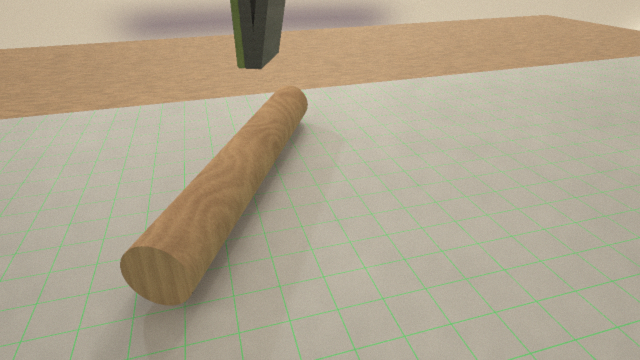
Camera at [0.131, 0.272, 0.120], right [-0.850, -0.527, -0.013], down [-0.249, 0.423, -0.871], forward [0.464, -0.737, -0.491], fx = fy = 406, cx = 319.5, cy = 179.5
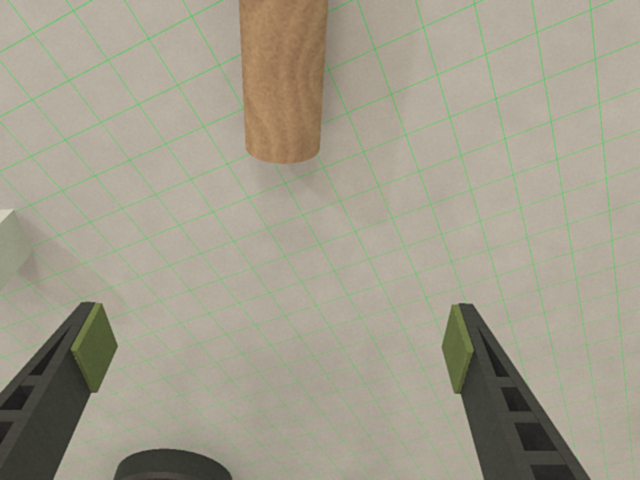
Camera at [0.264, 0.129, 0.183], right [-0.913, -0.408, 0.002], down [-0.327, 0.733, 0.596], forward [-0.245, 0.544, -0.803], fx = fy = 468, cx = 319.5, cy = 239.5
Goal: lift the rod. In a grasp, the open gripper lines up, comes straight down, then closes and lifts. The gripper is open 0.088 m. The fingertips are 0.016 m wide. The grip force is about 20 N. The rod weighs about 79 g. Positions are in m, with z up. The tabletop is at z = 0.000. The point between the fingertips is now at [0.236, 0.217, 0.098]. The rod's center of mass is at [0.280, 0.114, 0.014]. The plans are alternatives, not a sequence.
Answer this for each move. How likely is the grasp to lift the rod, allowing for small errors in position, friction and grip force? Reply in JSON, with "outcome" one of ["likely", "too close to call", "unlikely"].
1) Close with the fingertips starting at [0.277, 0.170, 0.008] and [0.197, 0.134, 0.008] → {"outcome": "likely"}
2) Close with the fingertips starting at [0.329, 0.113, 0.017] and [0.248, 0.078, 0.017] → {"outcome": "too close to call"}
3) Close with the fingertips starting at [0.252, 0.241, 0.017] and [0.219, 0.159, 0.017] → {"outcome": "unlikely"}
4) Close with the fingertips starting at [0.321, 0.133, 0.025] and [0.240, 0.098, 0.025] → {"outcome": "unlikely"}
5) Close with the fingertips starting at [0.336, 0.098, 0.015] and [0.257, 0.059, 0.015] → {"outcome": "likely"}
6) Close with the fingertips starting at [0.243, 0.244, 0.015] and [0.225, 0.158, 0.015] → {"outcome": "unlikely"}
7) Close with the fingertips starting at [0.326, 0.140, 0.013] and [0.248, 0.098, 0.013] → {"outcome": "likely"}
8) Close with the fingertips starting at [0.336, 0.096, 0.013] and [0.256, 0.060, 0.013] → {"outcome": "likely"}
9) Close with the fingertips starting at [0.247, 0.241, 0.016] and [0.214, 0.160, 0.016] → {"outcome": "unlikely"}
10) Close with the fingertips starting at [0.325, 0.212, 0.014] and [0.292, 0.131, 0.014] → {"outcome": "unlikely"}
